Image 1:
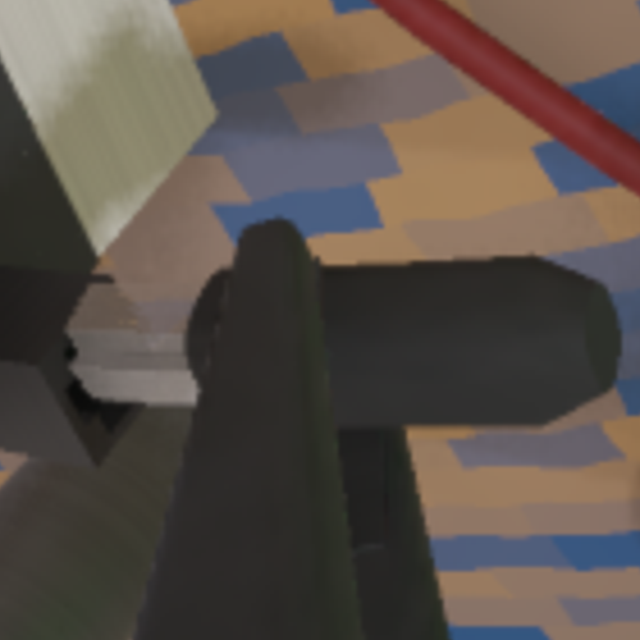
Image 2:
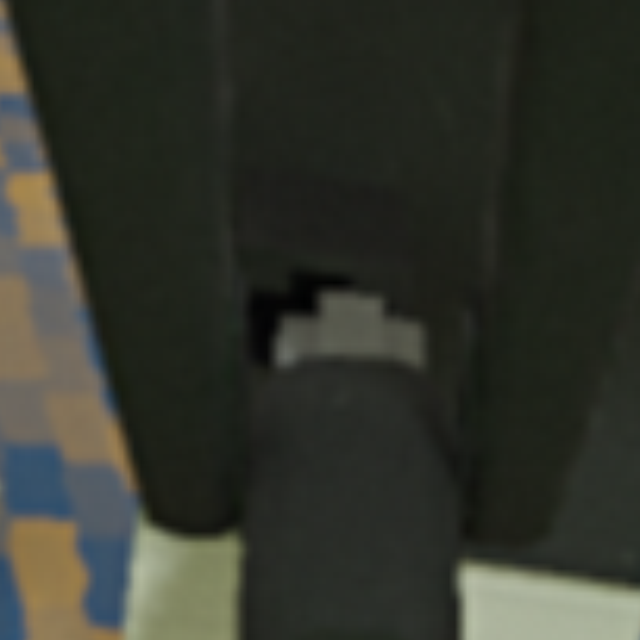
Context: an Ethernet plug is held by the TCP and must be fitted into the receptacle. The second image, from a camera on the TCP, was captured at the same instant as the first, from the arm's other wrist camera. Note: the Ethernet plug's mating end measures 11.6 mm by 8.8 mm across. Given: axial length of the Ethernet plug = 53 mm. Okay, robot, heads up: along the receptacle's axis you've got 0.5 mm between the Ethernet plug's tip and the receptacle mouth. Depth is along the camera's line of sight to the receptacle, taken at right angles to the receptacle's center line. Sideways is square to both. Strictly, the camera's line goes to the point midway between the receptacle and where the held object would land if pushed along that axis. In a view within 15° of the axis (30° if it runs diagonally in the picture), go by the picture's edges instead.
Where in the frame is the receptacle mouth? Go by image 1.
(104, 372)

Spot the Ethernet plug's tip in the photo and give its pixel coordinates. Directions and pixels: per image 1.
(101, 342)

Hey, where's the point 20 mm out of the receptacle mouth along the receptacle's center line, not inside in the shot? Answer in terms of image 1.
(265, 391)

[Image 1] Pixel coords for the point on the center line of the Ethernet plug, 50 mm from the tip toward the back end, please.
(570, 339)

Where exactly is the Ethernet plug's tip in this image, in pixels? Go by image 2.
(351, 353)

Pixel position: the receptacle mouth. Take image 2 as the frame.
(313, 334)

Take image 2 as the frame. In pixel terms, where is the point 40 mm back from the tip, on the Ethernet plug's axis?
(349, 584)

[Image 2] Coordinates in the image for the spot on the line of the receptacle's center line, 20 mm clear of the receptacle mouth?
(312, 413)

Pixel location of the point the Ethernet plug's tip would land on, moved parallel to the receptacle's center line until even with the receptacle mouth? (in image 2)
(350, 351)

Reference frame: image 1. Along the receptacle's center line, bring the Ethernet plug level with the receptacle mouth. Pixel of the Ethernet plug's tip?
(97, 342)

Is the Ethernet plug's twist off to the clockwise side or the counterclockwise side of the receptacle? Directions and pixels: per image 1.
counterclockwise

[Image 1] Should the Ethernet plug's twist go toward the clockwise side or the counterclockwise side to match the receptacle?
clockwise

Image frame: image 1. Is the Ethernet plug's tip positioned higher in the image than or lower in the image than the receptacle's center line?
Higher

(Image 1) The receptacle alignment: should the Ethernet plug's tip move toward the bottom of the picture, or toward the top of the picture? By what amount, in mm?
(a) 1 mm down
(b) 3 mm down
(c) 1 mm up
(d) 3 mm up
b

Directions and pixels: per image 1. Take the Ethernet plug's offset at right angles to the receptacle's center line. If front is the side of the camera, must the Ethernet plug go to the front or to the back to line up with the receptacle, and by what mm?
To the back, 2 mm.

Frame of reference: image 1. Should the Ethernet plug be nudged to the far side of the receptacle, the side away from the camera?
Yes

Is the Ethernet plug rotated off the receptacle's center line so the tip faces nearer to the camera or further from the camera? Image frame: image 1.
Nearer

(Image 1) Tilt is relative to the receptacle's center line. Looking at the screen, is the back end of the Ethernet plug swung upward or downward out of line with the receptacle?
upward

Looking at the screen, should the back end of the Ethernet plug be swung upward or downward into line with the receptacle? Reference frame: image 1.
downward
